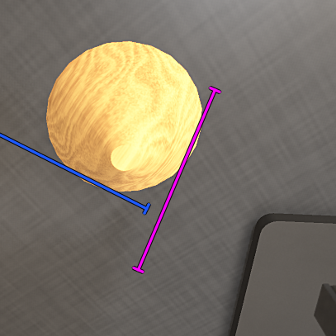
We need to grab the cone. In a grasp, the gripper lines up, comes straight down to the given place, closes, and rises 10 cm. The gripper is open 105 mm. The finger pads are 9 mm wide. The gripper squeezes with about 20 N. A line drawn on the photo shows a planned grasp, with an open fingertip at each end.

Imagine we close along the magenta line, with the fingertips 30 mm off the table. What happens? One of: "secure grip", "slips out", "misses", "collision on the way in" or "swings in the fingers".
misses
